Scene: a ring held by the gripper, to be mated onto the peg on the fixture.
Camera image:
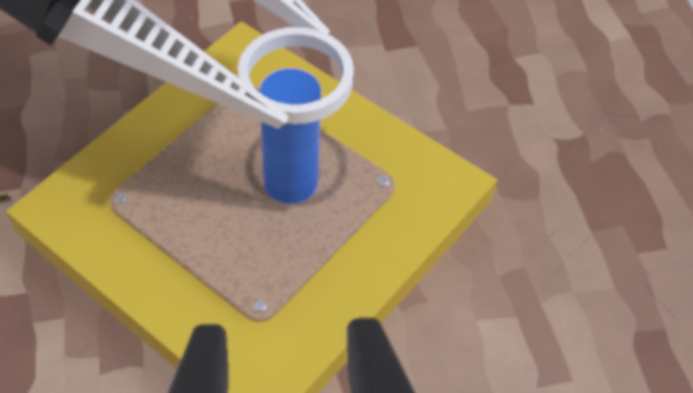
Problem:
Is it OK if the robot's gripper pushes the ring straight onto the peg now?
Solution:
Yes. It's lined up and straight, so slide it straight on.
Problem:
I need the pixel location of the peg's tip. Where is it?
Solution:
(290, 91)
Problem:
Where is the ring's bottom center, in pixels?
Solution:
(295, 80)
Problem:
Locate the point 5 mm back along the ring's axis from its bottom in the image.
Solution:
(295, 71)
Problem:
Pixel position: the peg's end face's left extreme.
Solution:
(259, 91)
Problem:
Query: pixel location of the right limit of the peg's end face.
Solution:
(321, 91)
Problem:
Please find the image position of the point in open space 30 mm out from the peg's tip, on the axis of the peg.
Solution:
(289, 30)
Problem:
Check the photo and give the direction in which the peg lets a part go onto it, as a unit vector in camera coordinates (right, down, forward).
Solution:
[0.03, 0.59, 0.81]
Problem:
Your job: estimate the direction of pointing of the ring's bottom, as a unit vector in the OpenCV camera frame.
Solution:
[0.03, 0.59, 0.81]
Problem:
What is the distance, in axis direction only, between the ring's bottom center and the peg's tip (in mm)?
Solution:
1.4 mm
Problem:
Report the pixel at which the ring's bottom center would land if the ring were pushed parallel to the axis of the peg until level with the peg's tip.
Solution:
(295, 83)
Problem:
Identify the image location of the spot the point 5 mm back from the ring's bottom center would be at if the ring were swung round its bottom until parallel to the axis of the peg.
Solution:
(295, 71)
